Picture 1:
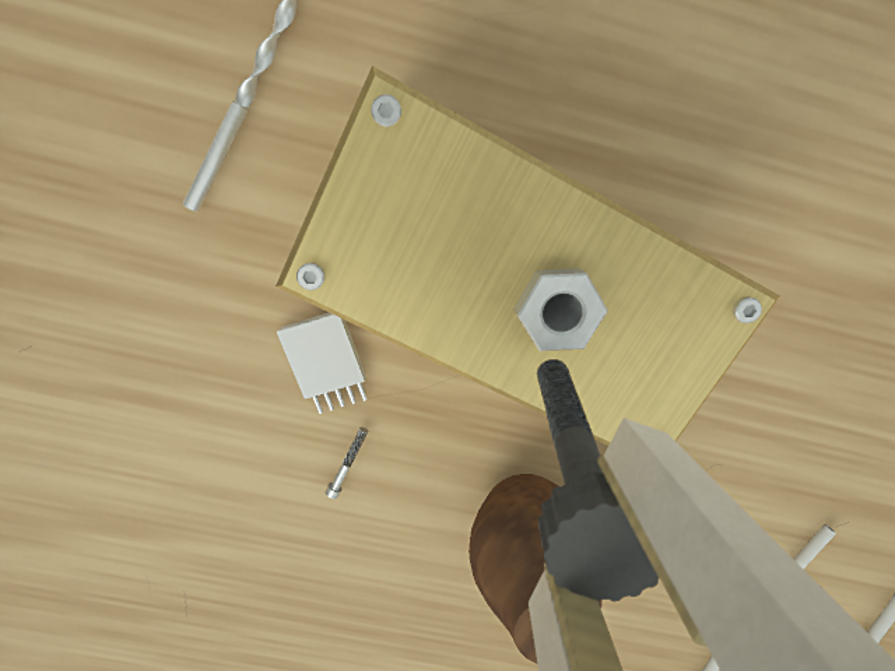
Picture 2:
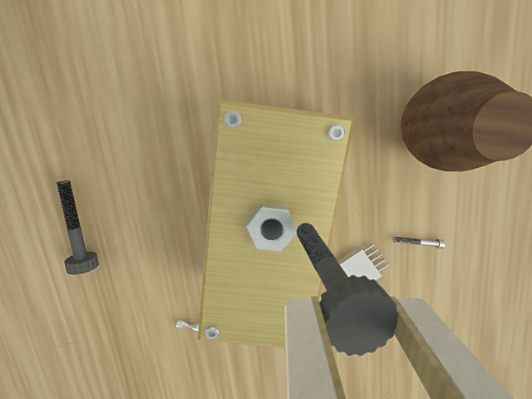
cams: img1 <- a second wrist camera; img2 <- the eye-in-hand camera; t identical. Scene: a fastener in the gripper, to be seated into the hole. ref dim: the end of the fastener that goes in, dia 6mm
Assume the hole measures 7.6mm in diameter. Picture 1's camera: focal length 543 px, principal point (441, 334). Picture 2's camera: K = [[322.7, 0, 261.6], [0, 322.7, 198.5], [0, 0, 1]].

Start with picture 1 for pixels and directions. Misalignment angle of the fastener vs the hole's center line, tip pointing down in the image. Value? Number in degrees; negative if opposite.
-6

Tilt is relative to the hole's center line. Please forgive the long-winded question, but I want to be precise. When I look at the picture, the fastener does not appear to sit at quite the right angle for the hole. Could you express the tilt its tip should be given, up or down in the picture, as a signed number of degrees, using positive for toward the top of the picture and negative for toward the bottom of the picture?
-6°

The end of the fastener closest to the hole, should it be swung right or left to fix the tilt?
It should be swung left.

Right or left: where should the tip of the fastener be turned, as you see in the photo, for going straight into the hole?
left

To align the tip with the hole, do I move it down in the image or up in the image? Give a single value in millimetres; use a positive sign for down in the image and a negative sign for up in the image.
-10.2

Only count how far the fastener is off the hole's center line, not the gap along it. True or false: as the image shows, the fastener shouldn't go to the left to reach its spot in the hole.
True

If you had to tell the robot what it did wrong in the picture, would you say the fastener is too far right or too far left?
I'd say it's too far left.
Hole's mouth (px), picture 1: (563, 313)
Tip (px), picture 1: (552, 372)
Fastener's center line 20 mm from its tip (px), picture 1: (571, 432)
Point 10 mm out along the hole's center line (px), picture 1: (577, 329)
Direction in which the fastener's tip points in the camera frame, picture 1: [0.05, -0.39, 0.92]
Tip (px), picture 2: (305, 231)
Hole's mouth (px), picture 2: (271, 230)
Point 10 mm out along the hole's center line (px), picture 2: (272, 242)
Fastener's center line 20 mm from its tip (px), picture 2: (323, 261)
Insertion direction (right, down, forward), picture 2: [0.00, -0.27, 0.96]
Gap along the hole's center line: 4.1 mm
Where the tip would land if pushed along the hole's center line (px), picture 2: (303, 226)
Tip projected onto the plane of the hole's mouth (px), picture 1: (547, 364)
